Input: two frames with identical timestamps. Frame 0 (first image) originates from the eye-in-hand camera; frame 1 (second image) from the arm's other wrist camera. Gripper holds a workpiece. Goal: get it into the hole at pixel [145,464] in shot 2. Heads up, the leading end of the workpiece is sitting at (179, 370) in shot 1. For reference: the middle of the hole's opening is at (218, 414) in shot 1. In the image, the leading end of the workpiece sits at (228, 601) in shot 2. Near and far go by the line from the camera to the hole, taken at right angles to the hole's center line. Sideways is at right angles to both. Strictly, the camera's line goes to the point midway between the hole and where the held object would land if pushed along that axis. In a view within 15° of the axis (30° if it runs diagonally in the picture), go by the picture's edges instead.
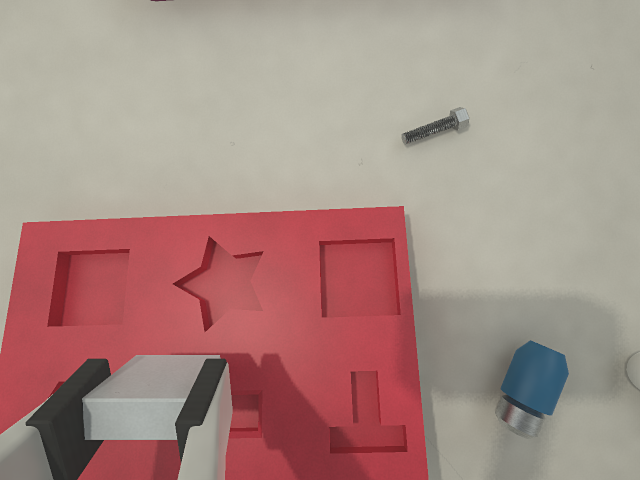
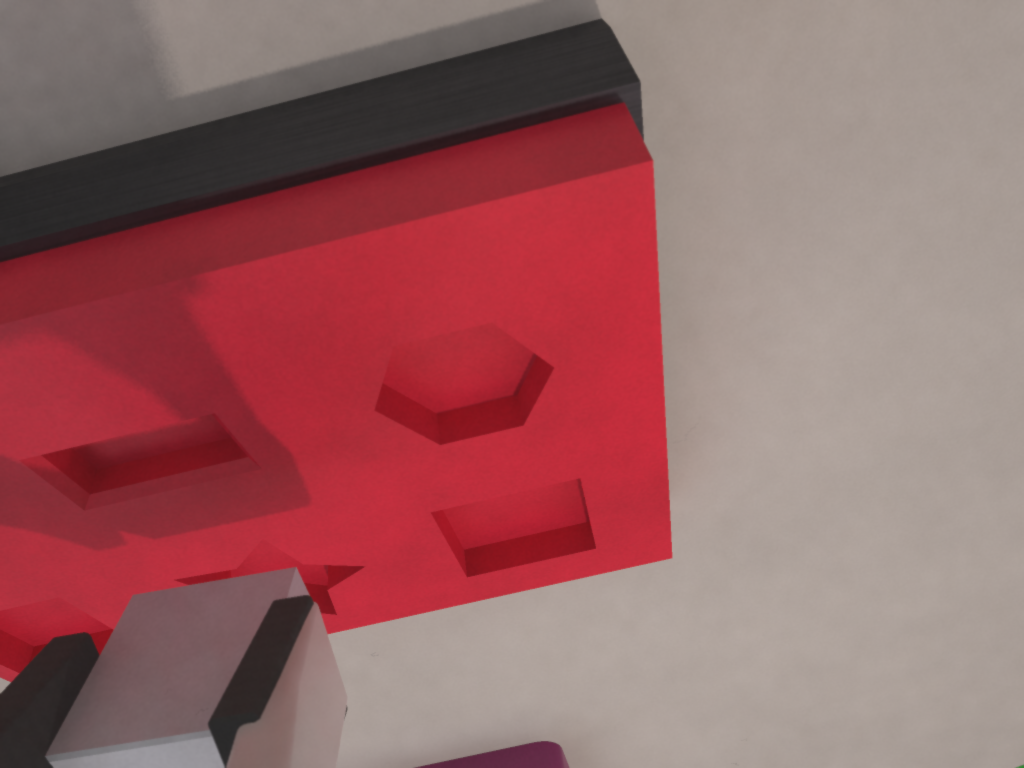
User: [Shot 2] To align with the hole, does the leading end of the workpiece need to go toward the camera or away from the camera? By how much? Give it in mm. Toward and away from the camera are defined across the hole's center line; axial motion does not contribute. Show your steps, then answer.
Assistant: Shot 2: leading end at (228, 601), hole at (145, 464)
Shot 1: leading end at (179, 370), hole at (218, 414)
Let g be the gap along the axis, d the offset away from shot 2's camera, and s the offset to the right in shot 2
s ≈ 18.0 mm
In shot 2 it looks 22.6 mm out along the axis: 0.82 g + 0.57 d - 0.04 s = 22.6
In shot 1 it looks 4.1 mm out along the axis: 0.34 g - 0.86 d + 0.37 s = 4.1
Solving: g = 20.7 mm, d = 11.2 mm
Final answer: Toward, 11.2 mm
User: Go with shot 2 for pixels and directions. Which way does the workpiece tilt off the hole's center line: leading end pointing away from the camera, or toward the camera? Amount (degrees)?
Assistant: Away, 15 degrees
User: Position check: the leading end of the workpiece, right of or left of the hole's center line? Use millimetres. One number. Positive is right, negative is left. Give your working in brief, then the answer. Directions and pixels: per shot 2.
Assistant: Leading end at (228, 601), hole at (145, 464)
Gap along the axis ≈ 20.7 mm
Pushed straight in, it lands at (240, 506)
Its miss has a component of 100.3 px right
Scale that way ≈ 5.57 px/mm
Offset = 100.3 / 5.57 = 18.0 mm
Final answer: 18.0
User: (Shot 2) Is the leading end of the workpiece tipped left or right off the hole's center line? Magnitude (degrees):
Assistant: Right, 12 degrees
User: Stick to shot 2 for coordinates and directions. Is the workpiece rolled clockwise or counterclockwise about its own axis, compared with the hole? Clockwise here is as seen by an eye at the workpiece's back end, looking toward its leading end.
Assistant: Clockwise
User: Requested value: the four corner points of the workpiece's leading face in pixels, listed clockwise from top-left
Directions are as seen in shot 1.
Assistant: (138, 356), (218, 356), (219, 385), (140, 385)
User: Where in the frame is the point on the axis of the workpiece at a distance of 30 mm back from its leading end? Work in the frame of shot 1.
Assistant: (139, 416)
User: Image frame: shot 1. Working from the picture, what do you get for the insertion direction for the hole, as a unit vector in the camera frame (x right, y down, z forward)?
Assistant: [0.04, 0.24, 0.97]
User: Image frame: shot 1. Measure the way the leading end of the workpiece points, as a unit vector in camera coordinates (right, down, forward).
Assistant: [0.00, -0.09, 1.00]
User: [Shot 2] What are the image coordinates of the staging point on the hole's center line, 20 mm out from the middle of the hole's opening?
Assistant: (122, 562)
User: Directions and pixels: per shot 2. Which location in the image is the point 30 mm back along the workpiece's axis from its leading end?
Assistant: (168, 755)
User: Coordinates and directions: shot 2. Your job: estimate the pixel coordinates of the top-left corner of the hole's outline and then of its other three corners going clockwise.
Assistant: (37, 463), (209, 422), (247, 465), (87, 503)
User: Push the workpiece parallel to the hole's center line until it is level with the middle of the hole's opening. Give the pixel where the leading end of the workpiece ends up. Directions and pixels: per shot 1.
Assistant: (199, 365)
